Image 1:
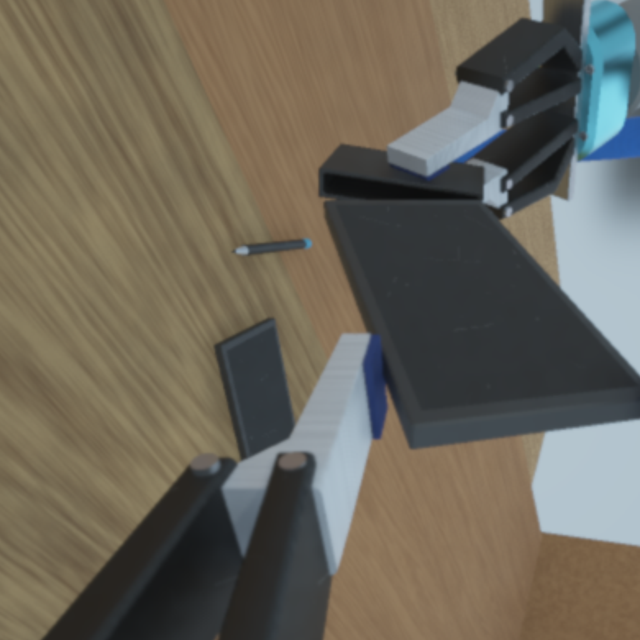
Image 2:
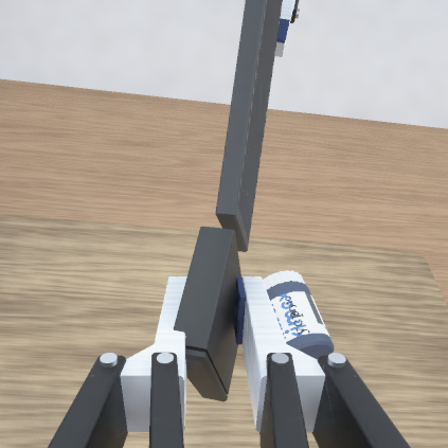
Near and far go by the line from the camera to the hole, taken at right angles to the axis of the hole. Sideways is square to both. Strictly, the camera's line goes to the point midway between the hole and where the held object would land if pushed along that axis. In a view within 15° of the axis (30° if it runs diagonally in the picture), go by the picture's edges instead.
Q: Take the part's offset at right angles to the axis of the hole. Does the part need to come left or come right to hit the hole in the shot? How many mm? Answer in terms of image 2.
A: Right, 1 mm
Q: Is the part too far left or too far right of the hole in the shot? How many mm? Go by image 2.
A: Left, 1 mm
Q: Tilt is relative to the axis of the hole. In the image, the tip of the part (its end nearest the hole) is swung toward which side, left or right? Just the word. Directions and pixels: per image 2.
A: right
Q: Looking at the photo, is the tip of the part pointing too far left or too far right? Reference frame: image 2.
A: It's pointing too far right.
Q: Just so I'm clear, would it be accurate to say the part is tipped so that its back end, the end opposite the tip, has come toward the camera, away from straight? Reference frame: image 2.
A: Yes
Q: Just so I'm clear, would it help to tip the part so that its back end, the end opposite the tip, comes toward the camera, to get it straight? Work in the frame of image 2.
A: No
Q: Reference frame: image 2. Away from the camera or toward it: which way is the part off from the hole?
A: toward
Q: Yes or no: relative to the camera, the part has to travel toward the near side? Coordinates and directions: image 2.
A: No
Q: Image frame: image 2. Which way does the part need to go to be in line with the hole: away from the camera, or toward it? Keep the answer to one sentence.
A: It needs to go away from the camera.
